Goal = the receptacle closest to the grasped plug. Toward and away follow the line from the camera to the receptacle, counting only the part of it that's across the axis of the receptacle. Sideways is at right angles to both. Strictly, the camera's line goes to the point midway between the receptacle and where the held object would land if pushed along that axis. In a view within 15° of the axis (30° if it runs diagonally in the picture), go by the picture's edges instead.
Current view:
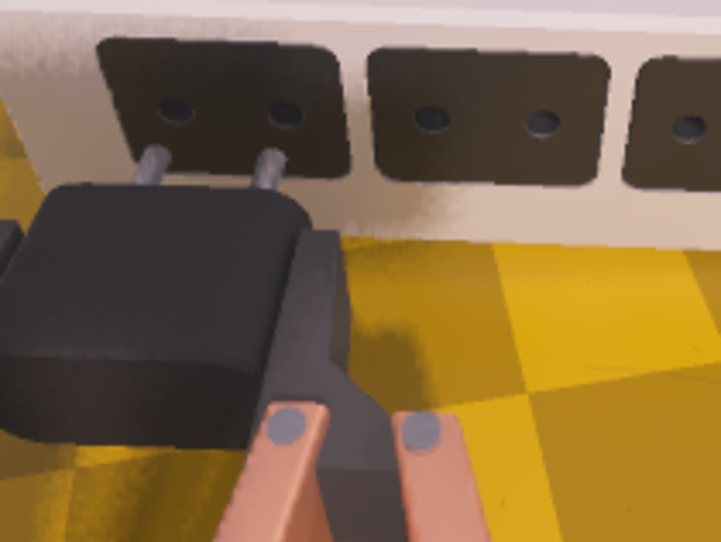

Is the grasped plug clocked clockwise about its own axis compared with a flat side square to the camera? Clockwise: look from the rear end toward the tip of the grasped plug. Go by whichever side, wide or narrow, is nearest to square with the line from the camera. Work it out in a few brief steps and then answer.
Across its tip, its midline runs from (146, 152) to (286, 156)
Square to the camera, that would run from (145, 131) to (283, 176)
So it's rolled about 24° counterclockwise
Answer: No
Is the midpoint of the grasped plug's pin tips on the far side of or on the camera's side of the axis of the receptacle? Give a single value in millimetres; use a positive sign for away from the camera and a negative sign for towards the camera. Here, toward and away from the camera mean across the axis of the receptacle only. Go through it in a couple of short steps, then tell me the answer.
Tip at (216, 154), receptacle at (230, 113)
Gap along the axis ≈ 8.5 mm
Pushed straight in, it lands at (229, 119)
Its miss has a component of 5.6 px away from the camera
Scale that way ≈ 4.07 px/mm
Offset = 5.6 / 4.07 = 1.4 mm
Answer: 1.4
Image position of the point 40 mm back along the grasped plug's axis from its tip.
(136, 368)
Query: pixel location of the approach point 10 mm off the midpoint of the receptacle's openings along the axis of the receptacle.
(214, 155)
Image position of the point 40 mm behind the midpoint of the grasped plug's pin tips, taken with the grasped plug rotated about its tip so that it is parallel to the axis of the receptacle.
(136, 368)
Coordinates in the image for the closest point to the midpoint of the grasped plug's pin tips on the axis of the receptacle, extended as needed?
(217, 148)
